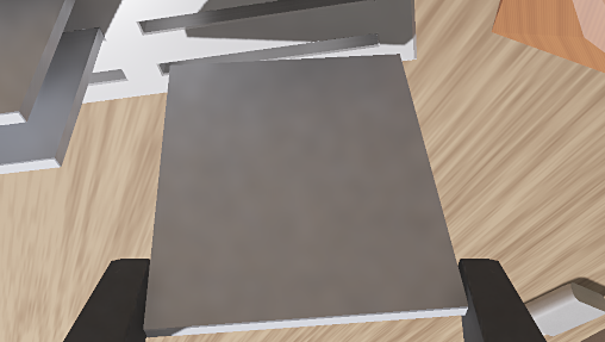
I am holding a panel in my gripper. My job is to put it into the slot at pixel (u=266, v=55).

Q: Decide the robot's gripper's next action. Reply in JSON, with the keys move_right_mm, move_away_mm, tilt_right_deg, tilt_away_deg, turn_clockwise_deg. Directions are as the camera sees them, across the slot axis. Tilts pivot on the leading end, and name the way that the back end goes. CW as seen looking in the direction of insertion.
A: {"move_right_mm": -4.7, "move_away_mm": 2.6, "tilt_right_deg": -4, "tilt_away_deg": 1, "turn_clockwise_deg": -10}
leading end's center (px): (286, 63)
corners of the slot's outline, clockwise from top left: (158, 64), (377, 34), (378, 45), (163, 74)
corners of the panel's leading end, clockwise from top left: (170, 64), (399, 53), (398, 62), (172, 73)
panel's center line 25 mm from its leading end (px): (293, 143)
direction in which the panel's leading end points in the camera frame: [-0.08, -0.76, 0.65]
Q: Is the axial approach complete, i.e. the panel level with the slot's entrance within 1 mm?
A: no
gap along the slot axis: 6 mm
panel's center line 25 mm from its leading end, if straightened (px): (283, 145)
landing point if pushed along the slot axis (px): (286, 47)
